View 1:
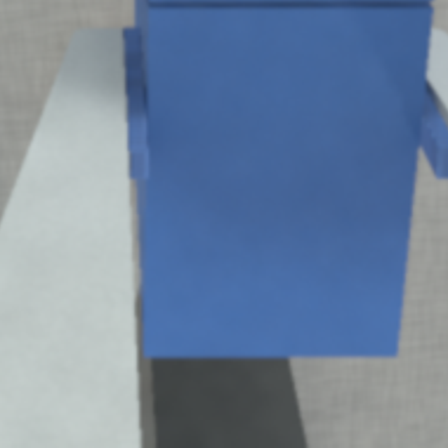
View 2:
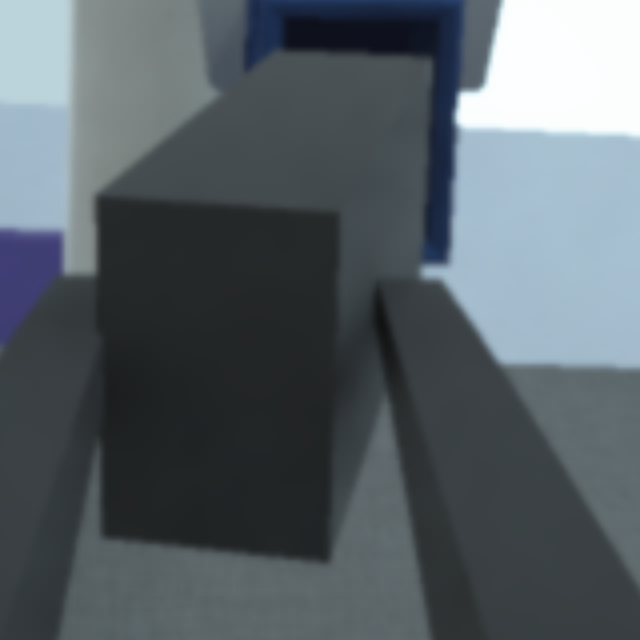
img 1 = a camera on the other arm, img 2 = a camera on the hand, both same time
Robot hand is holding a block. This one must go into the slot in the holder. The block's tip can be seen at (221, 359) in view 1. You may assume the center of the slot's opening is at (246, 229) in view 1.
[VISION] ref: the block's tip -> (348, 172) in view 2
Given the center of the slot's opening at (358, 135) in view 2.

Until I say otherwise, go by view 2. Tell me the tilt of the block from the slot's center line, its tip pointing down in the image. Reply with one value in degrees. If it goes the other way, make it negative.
1

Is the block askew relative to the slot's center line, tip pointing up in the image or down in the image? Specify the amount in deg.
Down, 1°

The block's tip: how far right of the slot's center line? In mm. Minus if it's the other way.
-2.9

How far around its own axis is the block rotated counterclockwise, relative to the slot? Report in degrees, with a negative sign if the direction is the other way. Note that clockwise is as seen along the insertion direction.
0

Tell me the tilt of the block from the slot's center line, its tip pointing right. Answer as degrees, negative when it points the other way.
12

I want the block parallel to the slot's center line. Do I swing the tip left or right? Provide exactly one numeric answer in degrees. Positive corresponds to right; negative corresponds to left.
-12
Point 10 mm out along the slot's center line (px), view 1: (243, 284)
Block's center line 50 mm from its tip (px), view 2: (285, 272)
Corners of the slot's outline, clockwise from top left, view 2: (281, 18), (442, 20), (430, 246), (277, 245)
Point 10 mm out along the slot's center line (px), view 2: (362, 150)
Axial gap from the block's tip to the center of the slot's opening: 24.2 mm
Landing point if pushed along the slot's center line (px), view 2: (340, 134)
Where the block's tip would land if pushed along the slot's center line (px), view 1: (226, 229)
